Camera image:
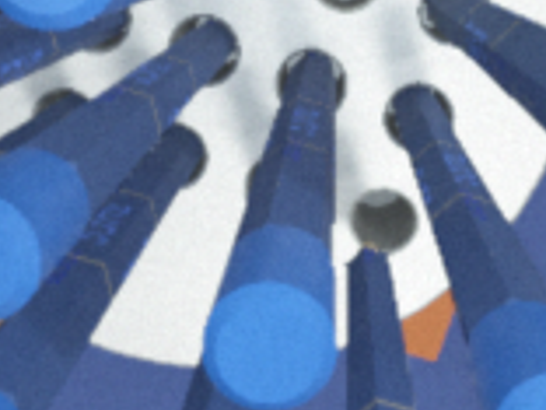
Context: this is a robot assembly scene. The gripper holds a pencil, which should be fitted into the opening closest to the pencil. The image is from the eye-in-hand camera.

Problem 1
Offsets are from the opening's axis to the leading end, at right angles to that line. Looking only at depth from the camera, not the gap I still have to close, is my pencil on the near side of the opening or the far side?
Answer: It's on the far side.
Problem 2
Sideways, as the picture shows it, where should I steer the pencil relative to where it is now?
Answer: Further right
